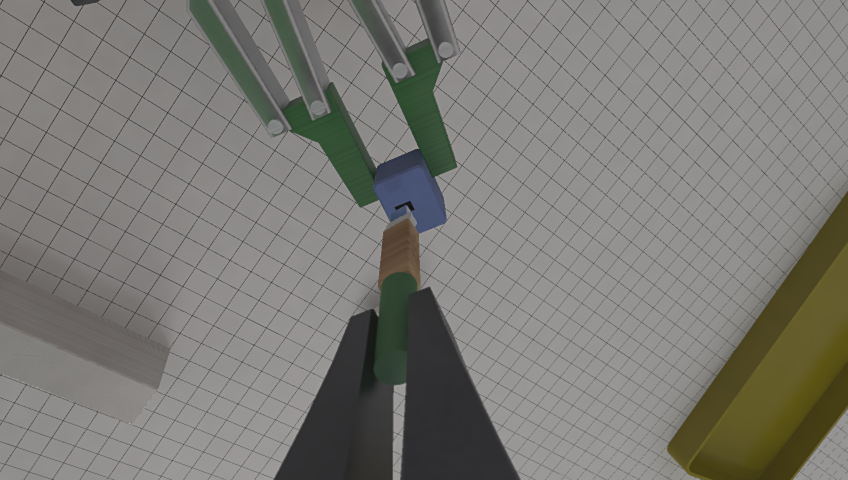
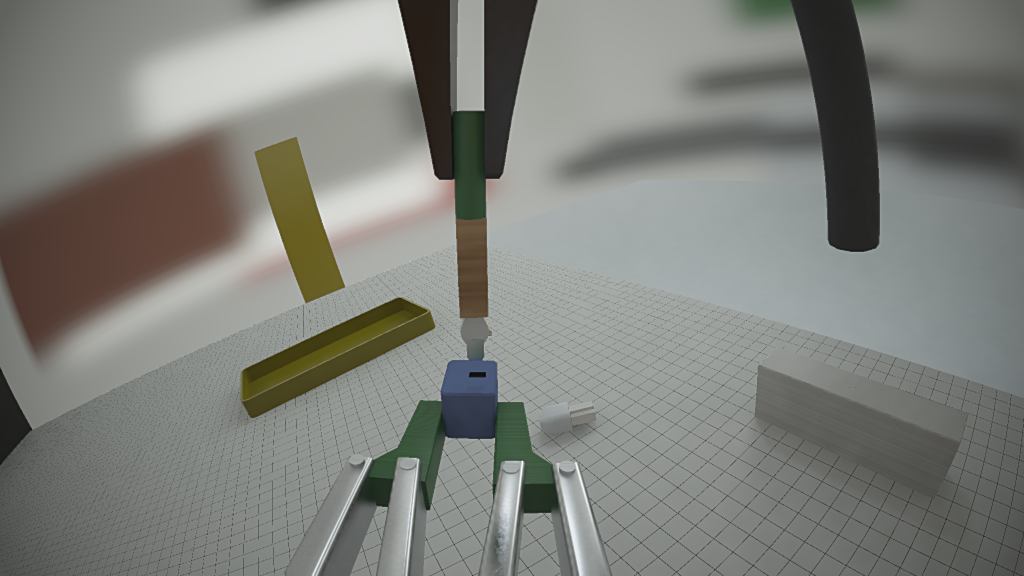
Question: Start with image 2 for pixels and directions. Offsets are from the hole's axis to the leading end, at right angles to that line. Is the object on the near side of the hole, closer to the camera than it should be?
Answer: Yes

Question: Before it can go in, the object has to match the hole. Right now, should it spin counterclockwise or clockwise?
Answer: clockwise

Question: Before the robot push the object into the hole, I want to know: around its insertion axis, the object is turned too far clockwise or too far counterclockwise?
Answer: Too far counterclockwise

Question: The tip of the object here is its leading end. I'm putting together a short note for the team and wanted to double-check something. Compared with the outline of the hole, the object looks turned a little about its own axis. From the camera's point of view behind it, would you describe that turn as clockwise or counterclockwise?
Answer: Counterclockwise

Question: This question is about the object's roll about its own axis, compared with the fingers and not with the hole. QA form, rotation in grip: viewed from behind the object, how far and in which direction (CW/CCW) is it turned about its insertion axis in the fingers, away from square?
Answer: 7° CCW

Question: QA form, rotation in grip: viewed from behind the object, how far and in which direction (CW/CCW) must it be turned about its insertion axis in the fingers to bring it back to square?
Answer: 7° CW
